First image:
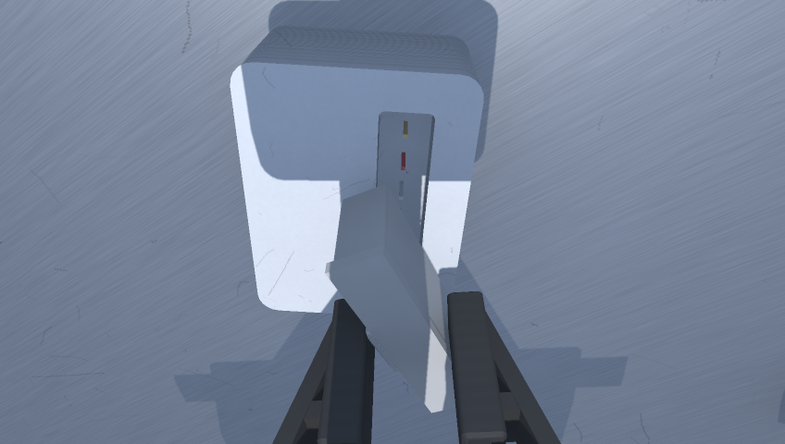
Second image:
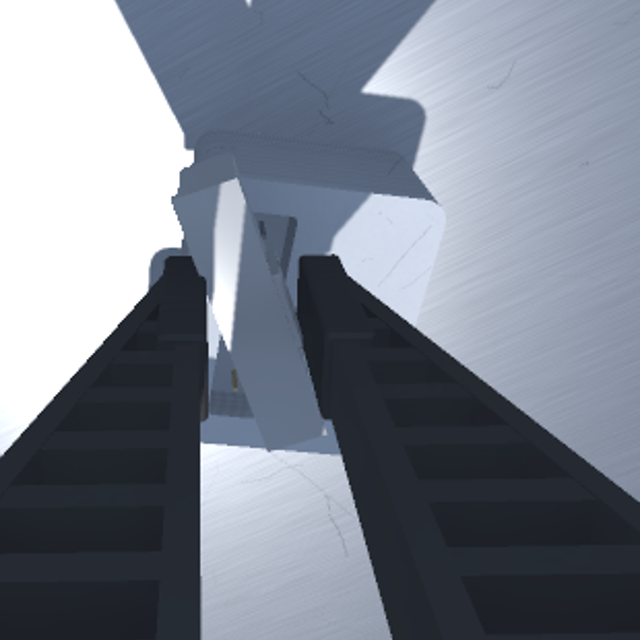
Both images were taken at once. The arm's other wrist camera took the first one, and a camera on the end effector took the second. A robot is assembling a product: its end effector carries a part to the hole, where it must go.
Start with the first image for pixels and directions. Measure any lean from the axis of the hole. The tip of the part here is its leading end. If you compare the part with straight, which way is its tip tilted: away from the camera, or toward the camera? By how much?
Toward the camera, 6 degrees

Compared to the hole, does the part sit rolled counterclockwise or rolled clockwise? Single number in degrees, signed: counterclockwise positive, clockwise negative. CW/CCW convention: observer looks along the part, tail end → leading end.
27

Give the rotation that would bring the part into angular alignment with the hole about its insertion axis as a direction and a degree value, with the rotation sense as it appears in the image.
clockwise 27 deg

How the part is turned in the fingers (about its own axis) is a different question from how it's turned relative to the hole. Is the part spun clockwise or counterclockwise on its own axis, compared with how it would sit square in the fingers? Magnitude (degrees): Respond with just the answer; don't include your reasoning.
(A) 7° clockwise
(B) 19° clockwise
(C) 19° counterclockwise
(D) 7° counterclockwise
C

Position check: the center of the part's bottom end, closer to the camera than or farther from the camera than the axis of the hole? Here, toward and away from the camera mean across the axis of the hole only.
Farther

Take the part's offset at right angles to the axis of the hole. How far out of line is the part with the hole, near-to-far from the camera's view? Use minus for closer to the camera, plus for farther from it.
+10.1 mm
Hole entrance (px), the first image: (399, 216)
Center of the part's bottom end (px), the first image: (409, 267)
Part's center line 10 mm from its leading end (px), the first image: (410, 309)
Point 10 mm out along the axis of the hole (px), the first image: (398, 250)
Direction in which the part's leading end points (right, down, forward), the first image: [0.01, -0.64, 0.77]
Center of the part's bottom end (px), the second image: (245, 274)
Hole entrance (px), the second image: (249, 322)
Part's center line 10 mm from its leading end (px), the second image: (250, 300)
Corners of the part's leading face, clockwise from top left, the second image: (177, 169), (231, 150), (307, 368), (258, 383)
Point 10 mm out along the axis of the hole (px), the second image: (254, 356)
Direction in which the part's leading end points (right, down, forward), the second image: [-0.01, -0.35, 0.93]
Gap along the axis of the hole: 2.1 mm
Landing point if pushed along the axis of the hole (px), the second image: (245, 267)
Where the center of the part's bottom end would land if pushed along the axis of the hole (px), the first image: (409, 260)
